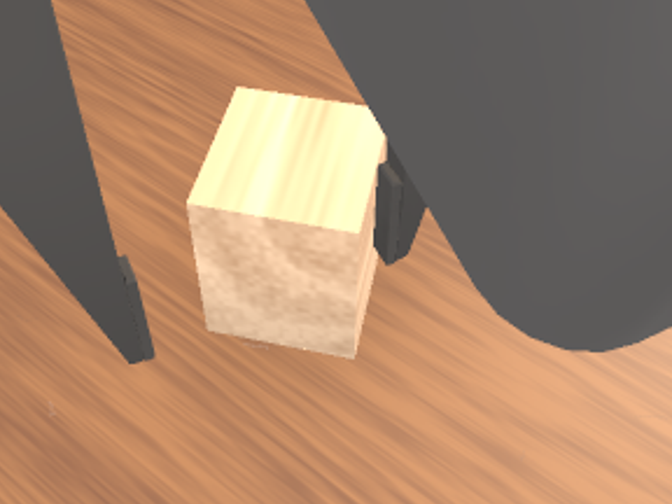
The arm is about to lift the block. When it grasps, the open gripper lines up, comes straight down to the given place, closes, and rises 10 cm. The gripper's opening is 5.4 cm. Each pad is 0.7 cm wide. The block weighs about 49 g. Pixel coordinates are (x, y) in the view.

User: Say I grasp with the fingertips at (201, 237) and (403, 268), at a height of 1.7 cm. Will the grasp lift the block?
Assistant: Yes.
